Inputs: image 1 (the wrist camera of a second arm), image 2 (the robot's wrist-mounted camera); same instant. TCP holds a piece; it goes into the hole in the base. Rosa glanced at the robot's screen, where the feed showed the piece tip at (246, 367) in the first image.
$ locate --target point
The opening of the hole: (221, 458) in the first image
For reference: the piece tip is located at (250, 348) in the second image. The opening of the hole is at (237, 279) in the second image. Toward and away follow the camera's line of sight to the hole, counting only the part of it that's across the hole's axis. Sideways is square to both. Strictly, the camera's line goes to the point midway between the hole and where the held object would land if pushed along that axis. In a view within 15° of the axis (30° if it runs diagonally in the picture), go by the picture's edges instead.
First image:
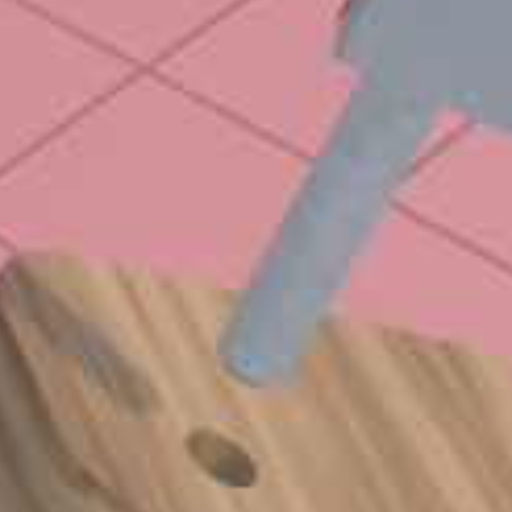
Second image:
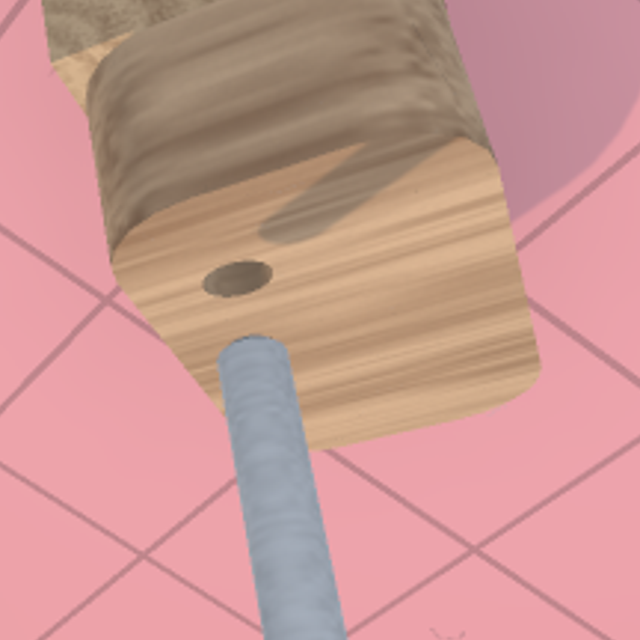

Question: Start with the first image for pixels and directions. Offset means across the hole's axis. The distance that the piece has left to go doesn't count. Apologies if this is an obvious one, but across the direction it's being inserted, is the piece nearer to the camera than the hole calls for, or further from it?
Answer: nearer
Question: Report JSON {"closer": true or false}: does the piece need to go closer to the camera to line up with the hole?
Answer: {"closer": false}
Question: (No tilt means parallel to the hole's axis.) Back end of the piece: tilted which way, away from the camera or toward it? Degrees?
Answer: Toward the camera, 4.8°
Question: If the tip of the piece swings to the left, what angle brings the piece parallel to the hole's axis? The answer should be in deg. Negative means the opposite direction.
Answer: 5.7
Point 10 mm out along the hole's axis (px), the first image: (279, 378)
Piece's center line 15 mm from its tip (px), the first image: (320, 235)
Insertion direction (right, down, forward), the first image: [-0.46, 0.72, 0.52]
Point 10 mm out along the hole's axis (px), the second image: (255, 362)
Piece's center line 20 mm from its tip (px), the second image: (284, 527)
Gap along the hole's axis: 10.1 mm
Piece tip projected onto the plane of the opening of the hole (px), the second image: (232, 263)
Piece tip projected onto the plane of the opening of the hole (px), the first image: (187, 448)
